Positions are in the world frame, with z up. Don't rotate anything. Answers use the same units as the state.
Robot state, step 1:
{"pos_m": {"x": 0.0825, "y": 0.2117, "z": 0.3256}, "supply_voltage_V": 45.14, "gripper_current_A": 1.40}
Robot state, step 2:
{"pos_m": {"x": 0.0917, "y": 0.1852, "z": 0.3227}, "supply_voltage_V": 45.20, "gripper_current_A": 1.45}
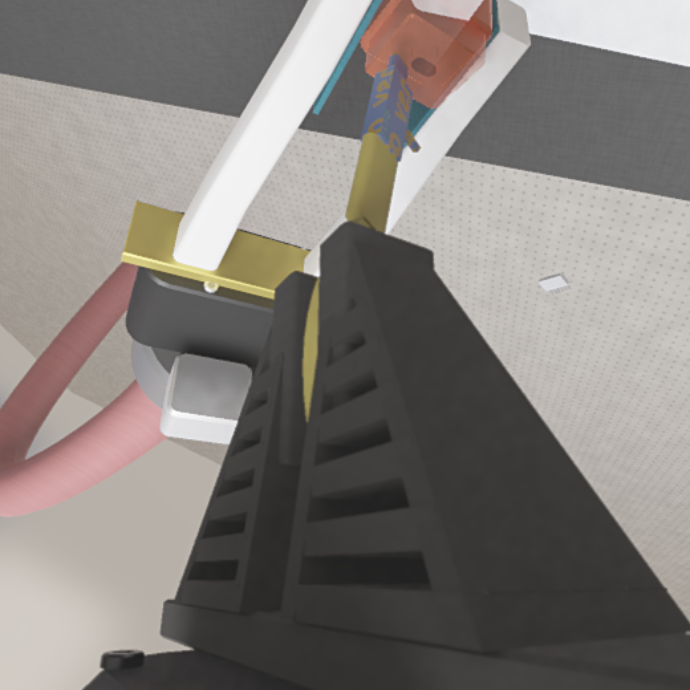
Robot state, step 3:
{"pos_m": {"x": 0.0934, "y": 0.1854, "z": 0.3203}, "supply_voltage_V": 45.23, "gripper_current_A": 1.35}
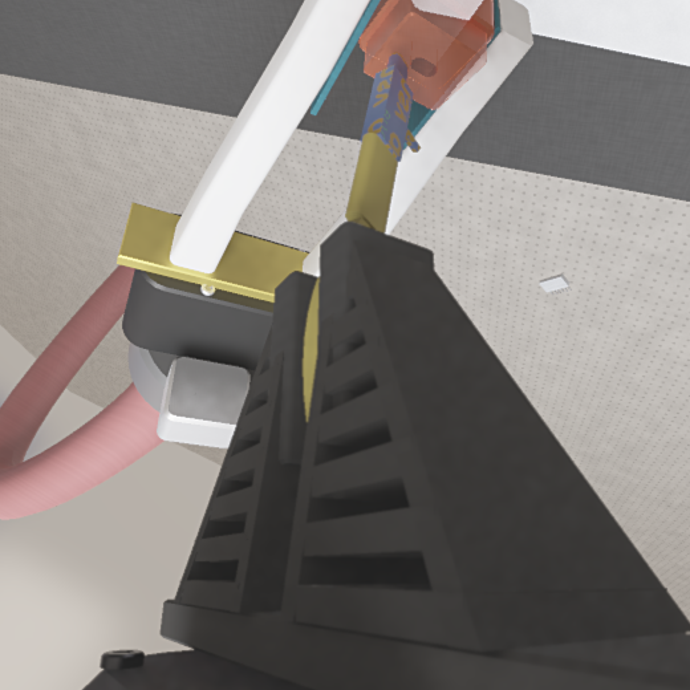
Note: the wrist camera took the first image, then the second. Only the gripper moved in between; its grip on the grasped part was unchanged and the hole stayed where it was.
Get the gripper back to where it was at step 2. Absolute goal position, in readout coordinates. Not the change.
{"x": 0.0917, "y": 0.1852, "z": 0.3227}
